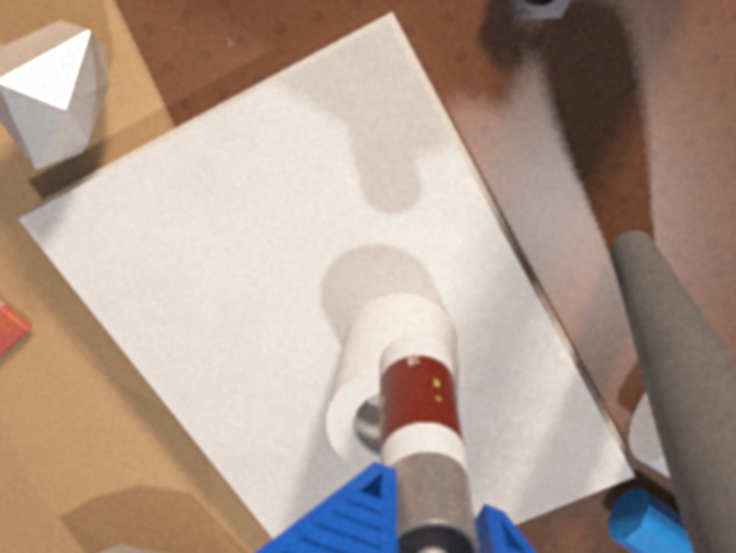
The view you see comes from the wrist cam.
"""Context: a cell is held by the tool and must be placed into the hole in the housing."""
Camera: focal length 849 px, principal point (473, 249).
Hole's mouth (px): (392, 425)
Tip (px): (415, 363)
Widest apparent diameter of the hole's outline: 77 px
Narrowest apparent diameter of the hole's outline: 64 px
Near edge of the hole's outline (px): (395, 393)
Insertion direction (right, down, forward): [-0.02, -0.41, 0.91]
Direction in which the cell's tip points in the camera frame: [-0.11, -0.45, 0.89]
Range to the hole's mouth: 19.3 cm
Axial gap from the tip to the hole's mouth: 12.7 mm
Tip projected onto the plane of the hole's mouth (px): (417, 330)
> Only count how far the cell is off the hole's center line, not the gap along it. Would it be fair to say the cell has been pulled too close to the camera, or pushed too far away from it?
pulled
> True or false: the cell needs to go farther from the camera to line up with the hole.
True
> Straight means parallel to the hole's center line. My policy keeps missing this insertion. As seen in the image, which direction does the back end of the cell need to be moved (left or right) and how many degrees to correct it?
Left, 5 degrees
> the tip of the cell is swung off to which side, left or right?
left
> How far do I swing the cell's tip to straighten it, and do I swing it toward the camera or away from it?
2°, away from the camera
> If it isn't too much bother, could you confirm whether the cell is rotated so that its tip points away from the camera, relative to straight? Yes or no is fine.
No
